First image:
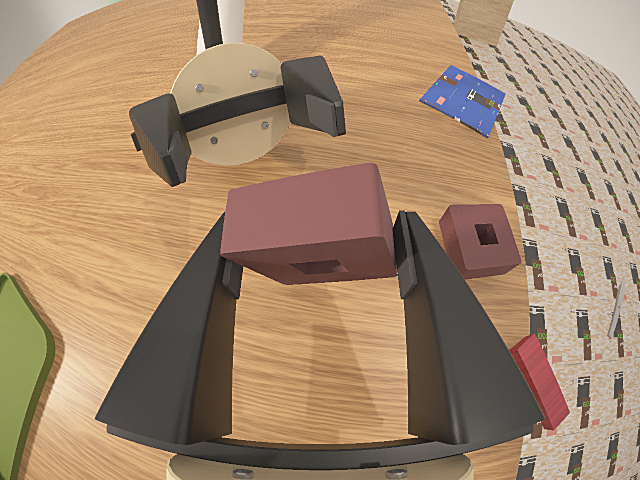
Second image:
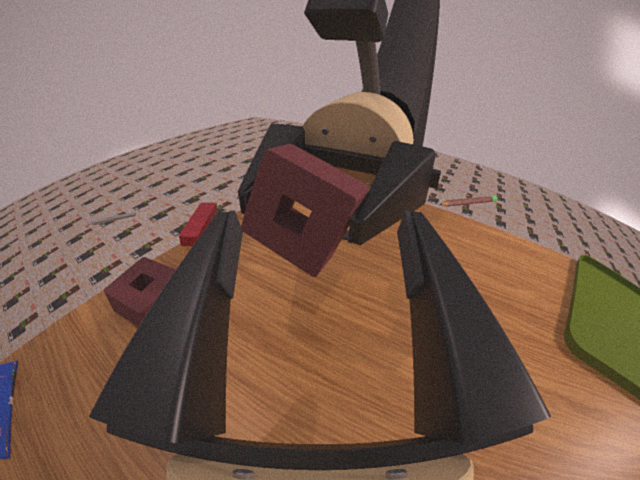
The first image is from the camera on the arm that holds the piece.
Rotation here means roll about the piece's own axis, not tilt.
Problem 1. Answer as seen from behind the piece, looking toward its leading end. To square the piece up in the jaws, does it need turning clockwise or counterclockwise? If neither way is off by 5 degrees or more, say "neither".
Clockwise
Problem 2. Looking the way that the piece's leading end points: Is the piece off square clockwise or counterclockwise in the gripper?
Counterclockwise
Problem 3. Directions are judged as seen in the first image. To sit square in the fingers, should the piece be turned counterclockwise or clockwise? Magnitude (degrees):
Clockwise, 19 degrees
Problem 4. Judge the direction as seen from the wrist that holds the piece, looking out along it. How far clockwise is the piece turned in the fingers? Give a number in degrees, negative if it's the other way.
-19
